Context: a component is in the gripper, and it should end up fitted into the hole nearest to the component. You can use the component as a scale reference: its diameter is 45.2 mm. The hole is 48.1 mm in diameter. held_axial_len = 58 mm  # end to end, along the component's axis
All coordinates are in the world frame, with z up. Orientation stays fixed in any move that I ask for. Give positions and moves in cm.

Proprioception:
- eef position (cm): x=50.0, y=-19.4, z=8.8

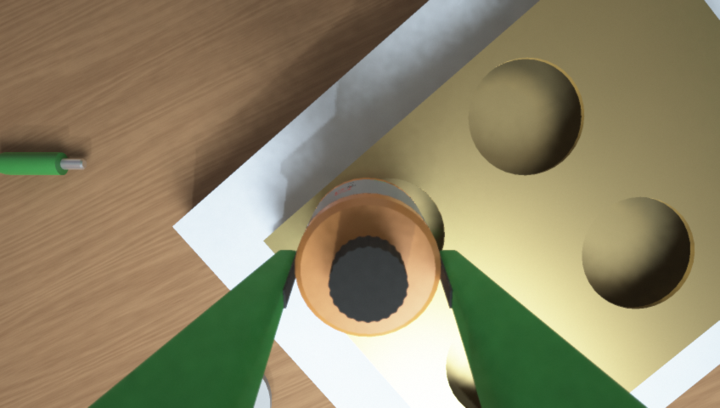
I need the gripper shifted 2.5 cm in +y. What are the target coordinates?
x=50.0, y=-16.9, z=8.8
